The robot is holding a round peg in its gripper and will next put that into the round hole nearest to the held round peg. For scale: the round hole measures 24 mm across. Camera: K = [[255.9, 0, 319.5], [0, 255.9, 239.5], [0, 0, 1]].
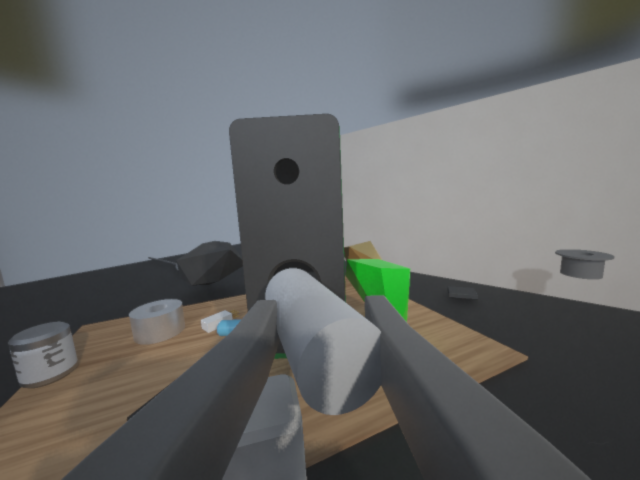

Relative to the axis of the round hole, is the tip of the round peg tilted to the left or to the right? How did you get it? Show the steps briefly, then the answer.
Tip at (291, 293)
50 mm back along its center line: (331, 346)
If it were straight, that would be at (268, 365)
The difference has a component of 54.3 px to the right
At about 3.69 px/mm, that's 54.3 / 3.69 = 14.7 mm
Its back end leans asin(14.7 / 50) = 17° that way, so its tip points to the left
So: left
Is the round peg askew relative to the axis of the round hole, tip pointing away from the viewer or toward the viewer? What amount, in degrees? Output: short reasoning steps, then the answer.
Tip at (291, 293)
50 mm back along its center line: (331, 346)
If it were straight, that would be at (268, 365)
The difference has a component of 29.2 px toward the viewer
At about 3.37 px/mm, that's 29.2 / 3.37 = 8.7 mm
Its back end leans asin(8.7 / 50) = 10° that way, so its tip points away from the viewer
So: 10° away
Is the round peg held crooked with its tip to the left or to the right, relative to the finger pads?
left
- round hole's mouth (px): (294, 285)
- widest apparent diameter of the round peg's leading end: 53 px
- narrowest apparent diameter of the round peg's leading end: 48 px
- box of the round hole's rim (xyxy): [270, 262, 318, 308]
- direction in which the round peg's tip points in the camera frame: [-0.32, -0.09, 0.94]
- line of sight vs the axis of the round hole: 21°
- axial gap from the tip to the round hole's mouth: 10.7 mm
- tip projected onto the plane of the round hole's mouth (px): (294, 285)
